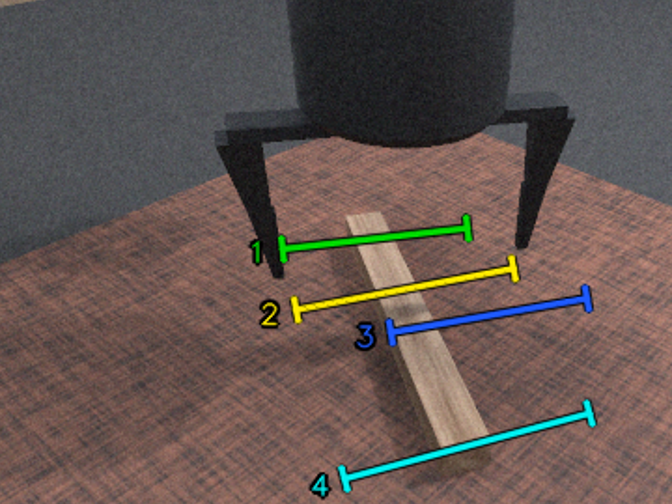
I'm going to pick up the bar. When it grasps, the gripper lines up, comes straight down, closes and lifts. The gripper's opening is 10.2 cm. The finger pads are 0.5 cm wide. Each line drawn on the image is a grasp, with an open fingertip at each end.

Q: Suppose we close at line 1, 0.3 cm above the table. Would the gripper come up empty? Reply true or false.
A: false
